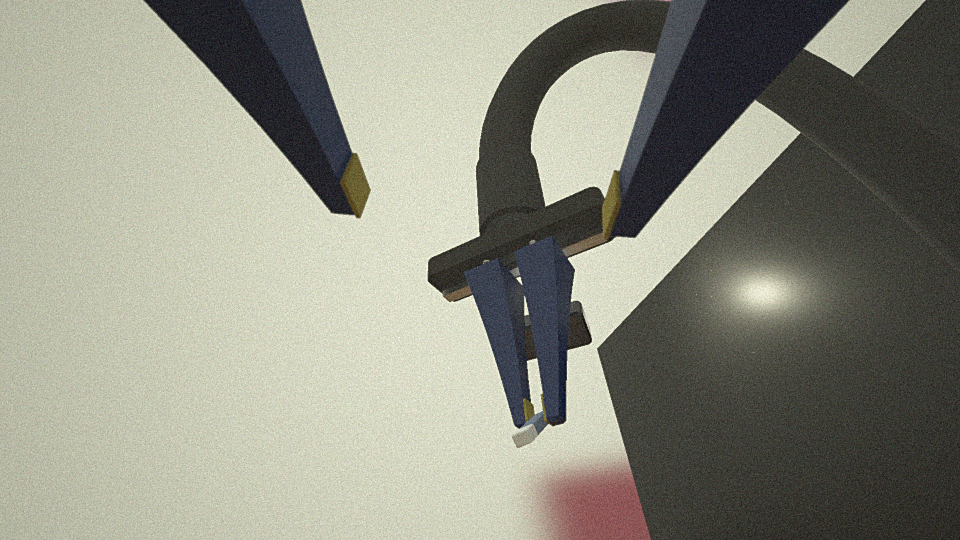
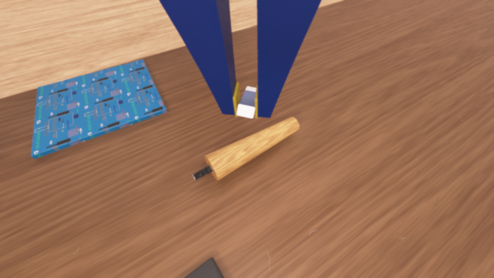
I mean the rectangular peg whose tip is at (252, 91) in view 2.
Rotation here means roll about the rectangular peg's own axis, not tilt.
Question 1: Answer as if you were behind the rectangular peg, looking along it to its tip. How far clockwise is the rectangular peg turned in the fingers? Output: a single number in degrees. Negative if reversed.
8
